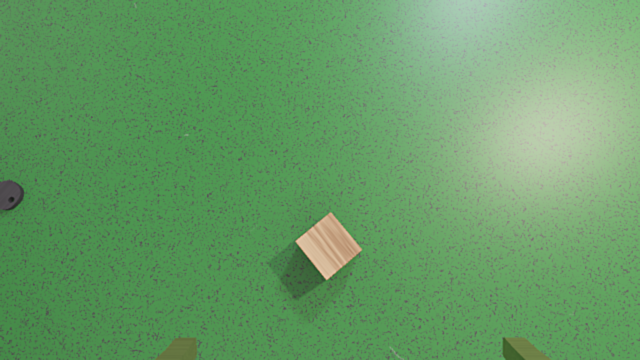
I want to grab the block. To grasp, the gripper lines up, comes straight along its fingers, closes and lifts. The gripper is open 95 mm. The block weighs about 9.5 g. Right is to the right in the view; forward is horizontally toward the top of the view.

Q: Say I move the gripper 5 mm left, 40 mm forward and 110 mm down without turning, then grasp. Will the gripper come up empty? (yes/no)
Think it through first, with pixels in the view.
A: Open fingertips: [250, 245] and [412, 244]
Their height above the table: 12 mm
Way in: clear.
The fingers overlap it by 13 mm from their tips.
Width at the pads: 36 mm
Once gripped, the pads press on it head-on.
Weight: about 9.5 g
Center of mass: [328, 247]
The pads can hold that.
Answer: no
